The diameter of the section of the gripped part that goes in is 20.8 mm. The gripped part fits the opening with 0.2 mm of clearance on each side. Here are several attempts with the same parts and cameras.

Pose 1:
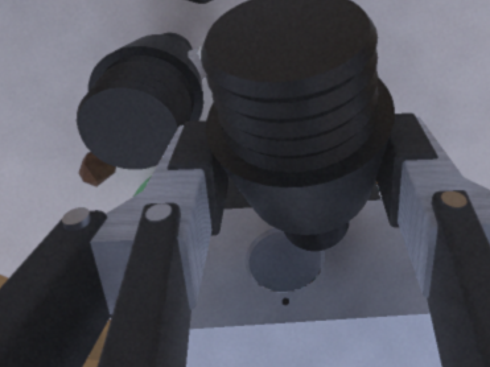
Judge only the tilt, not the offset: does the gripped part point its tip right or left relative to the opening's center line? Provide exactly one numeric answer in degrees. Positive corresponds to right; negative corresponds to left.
4
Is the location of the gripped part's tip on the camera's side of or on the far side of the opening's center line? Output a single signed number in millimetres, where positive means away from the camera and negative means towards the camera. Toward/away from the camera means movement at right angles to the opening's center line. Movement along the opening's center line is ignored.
9.6
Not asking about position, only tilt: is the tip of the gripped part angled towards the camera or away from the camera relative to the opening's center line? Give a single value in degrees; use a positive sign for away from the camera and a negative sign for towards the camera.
11
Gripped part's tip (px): (315, 221)

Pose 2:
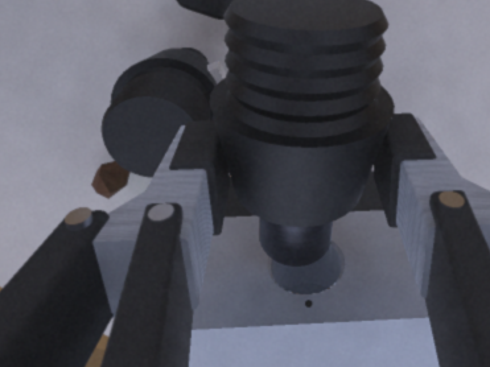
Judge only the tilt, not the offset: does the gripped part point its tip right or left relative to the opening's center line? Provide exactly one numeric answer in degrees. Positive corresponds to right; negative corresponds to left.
-4
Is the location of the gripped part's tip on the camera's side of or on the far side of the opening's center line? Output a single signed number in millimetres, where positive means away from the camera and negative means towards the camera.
0.6
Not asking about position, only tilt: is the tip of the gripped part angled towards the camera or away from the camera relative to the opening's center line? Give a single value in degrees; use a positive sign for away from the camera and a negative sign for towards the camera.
0
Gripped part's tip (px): (295, 239)

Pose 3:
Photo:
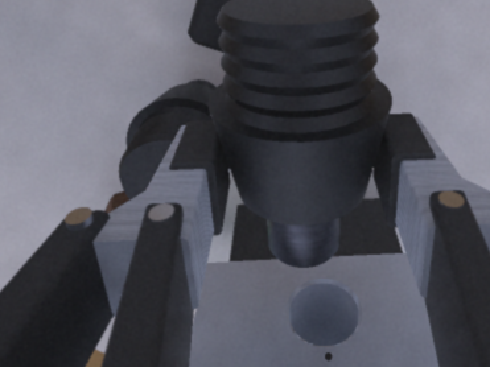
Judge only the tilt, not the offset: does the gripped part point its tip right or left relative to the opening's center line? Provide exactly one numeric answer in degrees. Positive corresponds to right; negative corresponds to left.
0
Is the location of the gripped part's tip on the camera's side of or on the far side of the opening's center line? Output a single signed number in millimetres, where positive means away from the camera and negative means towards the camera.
3.4
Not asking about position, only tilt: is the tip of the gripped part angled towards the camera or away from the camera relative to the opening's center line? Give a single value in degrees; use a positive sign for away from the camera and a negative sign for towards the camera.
-1
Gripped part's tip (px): (304, 241)

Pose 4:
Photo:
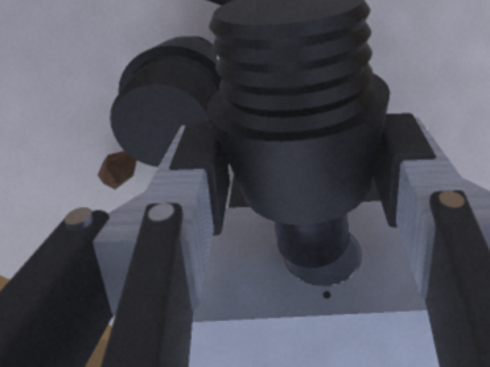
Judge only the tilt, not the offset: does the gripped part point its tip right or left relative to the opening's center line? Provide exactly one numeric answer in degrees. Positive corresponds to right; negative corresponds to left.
4
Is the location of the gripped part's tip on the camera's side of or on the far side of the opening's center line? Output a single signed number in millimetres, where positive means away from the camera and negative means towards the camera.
0.4
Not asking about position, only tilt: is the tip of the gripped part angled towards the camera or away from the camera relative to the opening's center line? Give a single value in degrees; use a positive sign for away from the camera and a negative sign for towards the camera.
-3
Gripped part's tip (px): (313, 241)

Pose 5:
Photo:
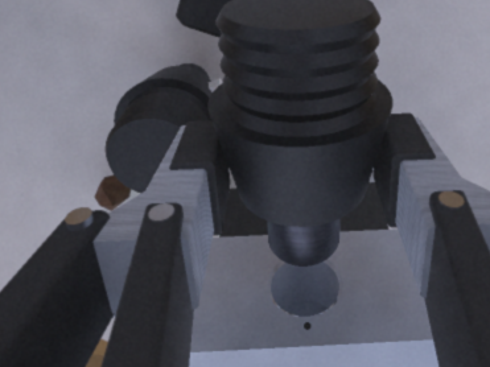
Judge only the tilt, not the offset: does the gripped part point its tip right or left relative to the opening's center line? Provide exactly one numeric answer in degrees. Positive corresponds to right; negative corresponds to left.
0
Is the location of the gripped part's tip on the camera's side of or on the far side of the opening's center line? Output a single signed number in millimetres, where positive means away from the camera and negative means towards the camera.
0.0
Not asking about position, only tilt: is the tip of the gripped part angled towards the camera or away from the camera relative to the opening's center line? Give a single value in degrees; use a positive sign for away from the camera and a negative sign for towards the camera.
0
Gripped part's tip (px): (303, 239)

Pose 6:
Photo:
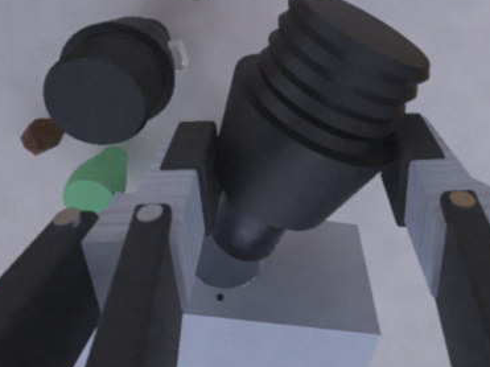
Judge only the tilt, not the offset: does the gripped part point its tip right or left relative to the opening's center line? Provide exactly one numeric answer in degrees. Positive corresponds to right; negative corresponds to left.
-15
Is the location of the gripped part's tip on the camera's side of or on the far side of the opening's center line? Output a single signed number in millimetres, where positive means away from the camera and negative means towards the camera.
-0.2
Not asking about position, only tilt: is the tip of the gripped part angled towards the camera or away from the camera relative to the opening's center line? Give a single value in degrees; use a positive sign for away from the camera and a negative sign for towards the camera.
0
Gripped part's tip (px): (241, 232)

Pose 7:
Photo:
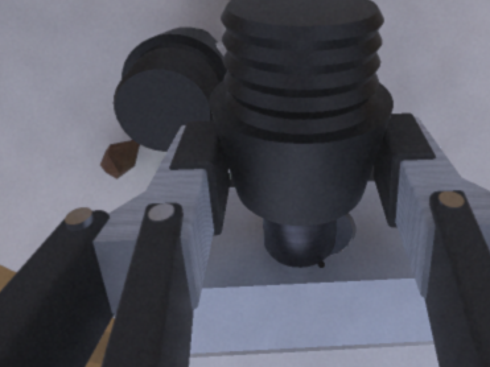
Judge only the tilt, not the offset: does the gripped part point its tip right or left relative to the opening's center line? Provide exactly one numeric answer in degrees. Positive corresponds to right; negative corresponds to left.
-2
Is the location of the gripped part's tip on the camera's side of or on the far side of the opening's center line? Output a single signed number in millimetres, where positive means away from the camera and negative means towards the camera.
-5.9
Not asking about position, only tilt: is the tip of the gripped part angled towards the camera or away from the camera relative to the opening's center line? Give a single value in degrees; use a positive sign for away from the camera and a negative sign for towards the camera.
-1
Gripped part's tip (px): (299, 240)

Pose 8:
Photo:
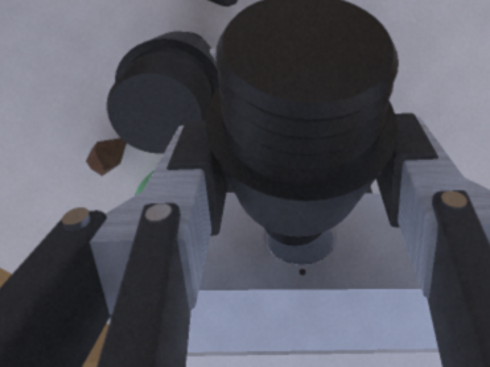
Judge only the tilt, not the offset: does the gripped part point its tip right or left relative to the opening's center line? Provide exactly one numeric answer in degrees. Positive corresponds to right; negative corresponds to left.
-1
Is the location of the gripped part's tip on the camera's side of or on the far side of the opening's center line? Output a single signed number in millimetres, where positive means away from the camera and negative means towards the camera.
0.8
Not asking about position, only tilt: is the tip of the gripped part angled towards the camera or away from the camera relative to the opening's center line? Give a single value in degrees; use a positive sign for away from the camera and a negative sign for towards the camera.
20
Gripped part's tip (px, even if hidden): (294, 214)
